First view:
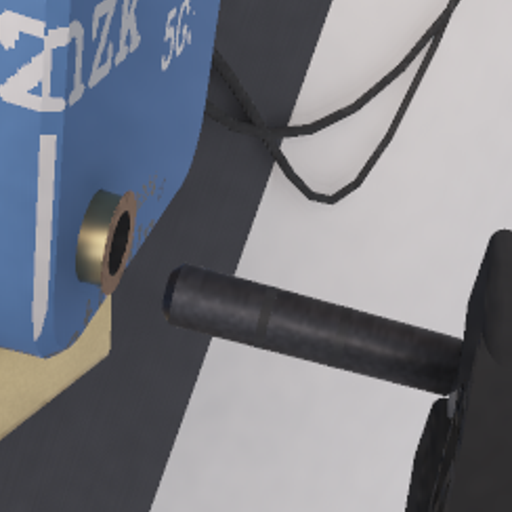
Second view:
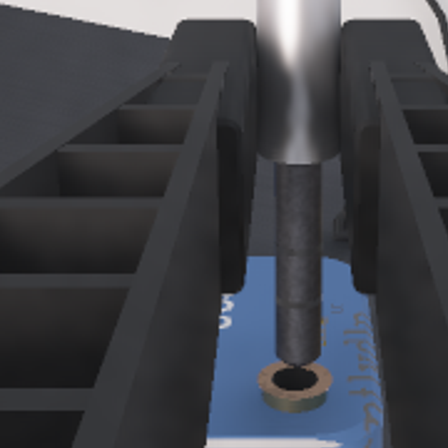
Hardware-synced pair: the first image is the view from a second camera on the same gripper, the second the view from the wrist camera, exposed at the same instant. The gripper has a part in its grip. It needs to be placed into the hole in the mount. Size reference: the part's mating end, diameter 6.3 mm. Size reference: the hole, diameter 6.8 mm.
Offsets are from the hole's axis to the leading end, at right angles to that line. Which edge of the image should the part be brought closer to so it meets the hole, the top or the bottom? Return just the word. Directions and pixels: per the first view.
top

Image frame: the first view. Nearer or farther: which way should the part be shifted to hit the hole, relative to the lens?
Farther

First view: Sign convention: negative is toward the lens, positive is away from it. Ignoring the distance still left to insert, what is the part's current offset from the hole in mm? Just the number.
-4.6

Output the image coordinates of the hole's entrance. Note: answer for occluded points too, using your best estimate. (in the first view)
(119,243)

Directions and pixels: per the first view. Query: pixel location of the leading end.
(168,291)

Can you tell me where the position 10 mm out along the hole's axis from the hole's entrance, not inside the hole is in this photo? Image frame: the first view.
(220,271)

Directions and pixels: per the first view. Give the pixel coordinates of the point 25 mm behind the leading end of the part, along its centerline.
(416,357)

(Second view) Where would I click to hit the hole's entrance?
(294,379)

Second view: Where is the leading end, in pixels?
(298,358)

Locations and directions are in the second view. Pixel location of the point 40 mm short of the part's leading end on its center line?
(298,76)

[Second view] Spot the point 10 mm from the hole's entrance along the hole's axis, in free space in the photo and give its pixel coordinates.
(294,315)

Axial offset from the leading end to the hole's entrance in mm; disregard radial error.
6.4 mm

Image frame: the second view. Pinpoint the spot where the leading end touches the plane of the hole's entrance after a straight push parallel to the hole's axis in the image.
(298,400)

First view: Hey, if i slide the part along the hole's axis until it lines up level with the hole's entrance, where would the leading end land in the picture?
(100,273)
